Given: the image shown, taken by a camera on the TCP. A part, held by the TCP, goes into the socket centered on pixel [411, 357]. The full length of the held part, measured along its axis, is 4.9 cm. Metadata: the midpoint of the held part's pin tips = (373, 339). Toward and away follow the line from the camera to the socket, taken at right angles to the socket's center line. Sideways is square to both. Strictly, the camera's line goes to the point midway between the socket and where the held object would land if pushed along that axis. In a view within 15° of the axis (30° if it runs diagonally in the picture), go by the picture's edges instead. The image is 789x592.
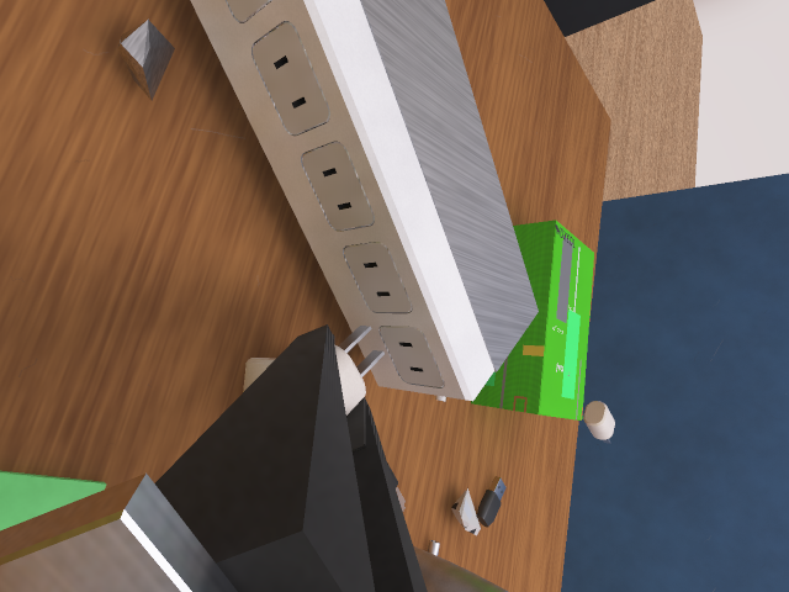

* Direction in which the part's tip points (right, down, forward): [0.59, -0.55, 0.58]
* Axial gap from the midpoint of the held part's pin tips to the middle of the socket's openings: 5.1 mm
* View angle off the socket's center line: 55°
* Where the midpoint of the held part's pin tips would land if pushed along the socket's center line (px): (380, 332)
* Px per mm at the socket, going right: 2.5
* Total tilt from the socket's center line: 3°
